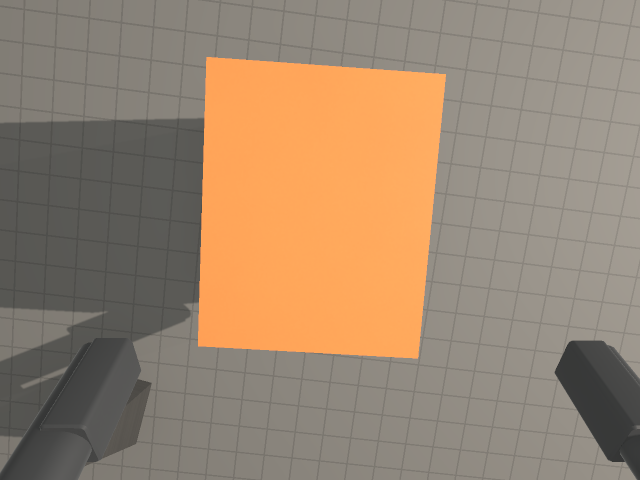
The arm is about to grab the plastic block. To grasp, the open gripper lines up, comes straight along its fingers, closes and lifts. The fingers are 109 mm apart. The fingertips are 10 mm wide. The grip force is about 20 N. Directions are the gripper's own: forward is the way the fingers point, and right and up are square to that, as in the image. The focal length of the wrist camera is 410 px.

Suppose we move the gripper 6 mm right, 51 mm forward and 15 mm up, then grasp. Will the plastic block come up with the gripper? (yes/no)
yes

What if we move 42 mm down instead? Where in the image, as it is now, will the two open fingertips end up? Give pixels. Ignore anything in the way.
(167, 448) and (516, 449)

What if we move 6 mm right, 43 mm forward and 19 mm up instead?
(191, 210) and (528, 214)
